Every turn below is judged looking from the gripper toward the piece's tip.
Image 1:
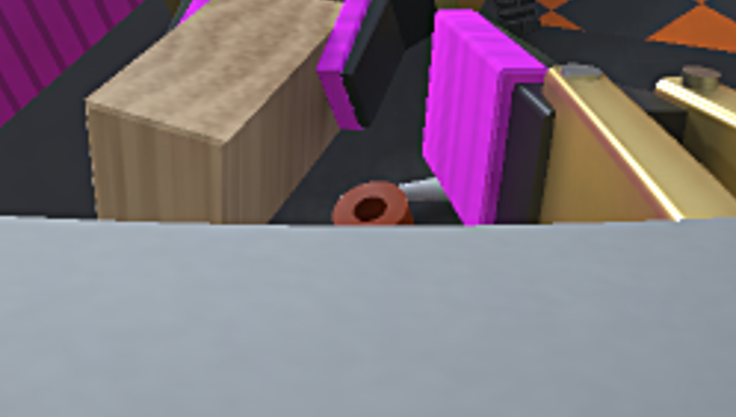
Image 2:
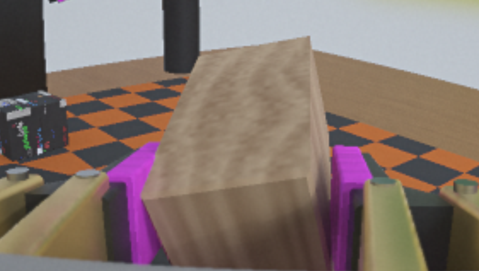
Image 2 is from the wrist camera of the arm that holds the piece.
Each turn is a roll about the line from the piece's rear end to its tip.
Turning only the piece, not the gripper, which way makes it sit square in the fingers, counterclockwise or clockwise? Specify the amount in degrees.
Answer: clockwise, 12°
